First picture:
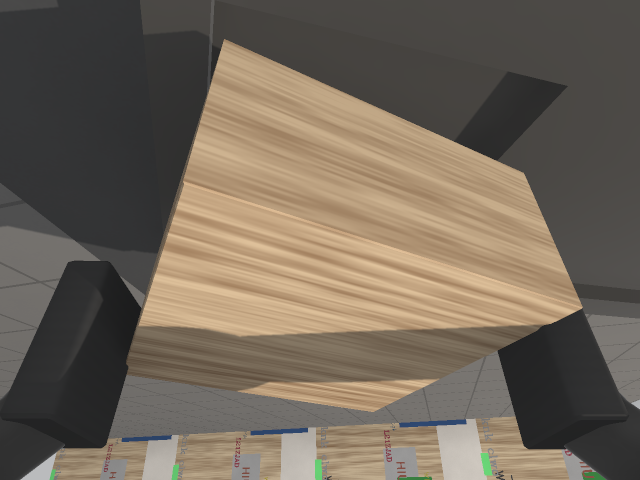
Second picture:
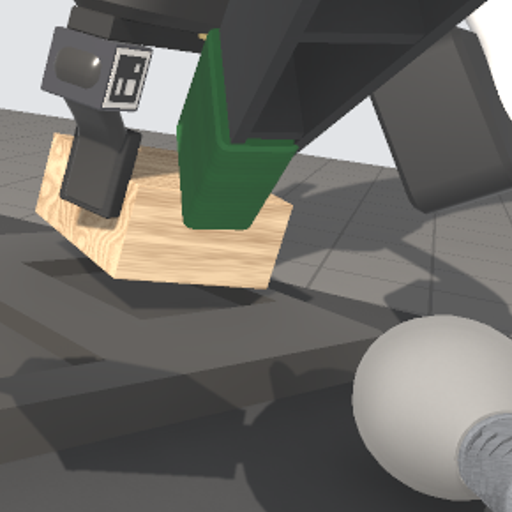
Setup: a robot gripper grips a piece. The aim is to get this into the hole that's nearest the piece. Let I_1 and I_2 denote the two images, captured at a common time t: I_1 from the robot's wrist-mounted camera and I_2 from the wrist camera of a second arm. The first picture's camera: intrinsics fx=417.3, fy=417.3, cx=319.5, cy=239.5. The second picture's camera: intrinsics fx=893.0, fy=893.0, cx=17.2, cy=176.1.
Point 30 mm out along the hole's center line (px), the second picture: [159, 185]
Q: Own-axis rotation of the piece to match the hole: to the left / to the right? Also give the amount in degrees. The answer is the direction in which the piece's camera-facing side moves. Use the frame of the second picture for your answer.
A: 11° right
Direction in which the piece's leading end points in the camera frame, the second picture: [-0.23, 0.95, 0.23]
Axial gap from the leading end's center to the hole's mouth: 8 mm
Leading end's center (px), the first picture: [319, 218]
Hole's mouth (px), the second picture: [146, 281]
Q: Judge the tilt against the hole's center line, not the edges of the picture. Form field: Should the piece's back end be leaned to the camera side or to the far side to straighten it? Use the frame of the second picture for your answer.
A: The back end should be leaned 3° to the far side.
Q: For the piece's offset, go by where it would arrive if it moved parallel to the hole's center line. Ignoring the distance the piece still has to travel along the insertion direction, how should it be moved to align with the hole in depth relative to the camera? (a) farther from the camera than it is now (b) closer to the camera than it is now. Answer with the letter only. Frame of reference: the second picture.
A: b
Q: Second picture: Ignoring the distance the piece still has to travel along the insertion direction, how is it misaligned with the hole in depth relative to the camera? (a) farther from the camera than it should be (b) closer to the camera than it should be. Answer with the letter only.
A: a
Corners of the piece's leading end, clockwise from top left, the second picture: [34, 212], [170, 225], [266, 289], [113, 279]
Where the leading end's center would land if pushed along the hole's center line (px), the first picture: [318, 185]
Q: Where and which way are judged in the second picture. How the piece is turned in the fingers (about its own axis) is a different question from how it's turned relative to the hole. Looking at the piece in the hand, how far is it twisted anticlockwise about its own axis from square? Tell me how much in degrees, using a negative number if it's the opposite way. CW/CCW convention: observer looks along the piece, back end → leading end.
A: -26
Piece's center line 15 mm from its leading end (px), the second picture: [158, 204]
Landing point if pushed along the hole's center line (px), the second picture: [142, 274]
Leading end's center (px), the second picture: [145, 249]
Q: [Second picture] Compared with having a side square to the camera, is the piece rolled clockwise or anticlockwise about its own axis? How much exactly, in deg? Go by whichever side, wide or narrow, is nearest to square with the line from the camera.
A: 36° anticlockwise
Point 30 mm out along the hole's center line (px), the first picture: [358, 312]
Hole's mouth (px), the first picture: [348, 169]
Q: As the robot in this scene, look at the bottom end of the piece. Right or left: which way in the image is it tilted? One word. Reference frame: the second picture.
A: left
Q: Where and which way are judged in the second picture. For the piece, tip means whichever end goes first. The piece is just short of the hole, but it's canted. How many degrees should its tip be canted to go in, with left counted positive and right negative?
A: -8°
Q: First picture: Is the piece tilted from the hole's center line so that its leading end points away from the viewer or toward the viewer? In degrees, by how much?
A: 8° away
